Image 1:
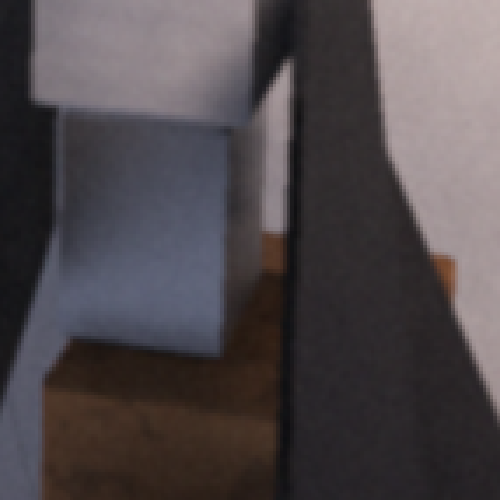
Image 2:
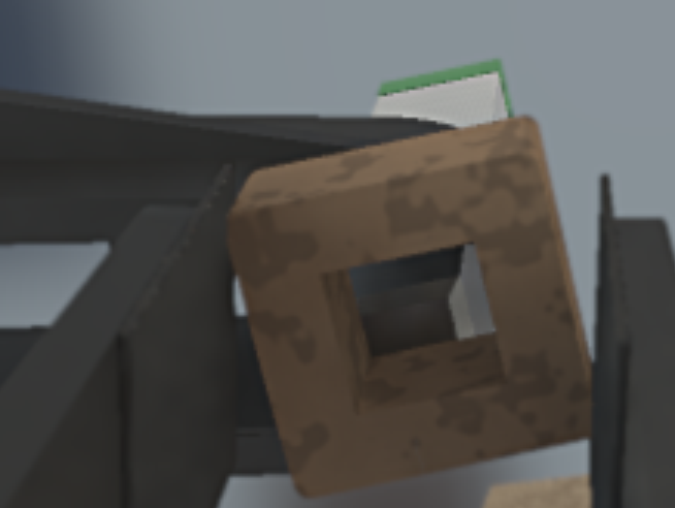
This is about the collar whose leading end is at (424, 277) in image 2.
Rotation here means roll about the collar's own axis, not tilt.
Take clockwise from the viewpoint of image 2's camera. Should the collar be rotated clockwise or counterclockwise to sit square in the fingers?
clockwise
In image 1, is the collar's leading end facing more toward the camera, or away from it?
toward
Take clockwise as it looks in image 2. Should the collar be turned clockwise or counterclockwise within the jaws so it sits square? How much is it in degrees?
clockwise, 14°
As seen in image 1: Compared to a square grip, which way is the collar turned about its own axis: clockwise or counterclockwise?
clockwise
